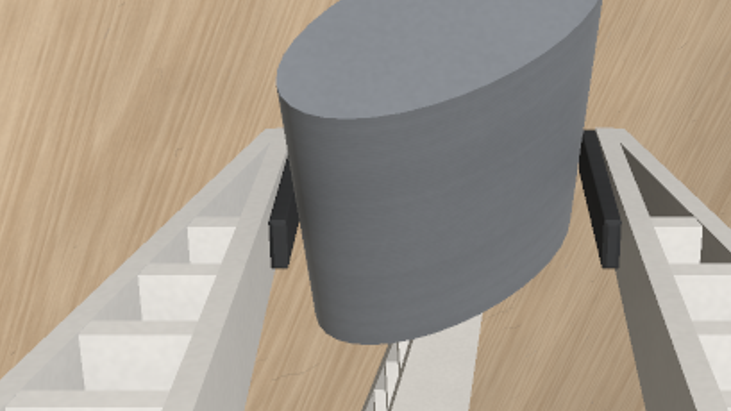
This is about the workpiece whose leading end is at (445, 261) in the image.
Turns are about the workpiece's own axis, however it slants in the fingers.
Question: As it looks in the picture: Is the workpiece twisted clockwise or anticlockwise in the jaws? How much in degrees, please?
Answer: anticlockwise, 30°
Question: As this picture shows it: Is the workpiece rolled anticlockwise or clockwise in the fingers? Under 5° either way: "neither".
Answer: anticlockwise
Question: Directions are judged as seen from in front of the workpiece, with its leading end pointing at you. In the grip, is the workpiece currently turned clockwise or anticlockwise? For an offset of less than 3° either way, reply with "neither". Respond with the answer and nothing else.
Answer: clockwise
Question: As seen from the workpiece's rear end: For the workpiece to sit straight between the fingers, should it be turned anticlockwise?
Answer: no
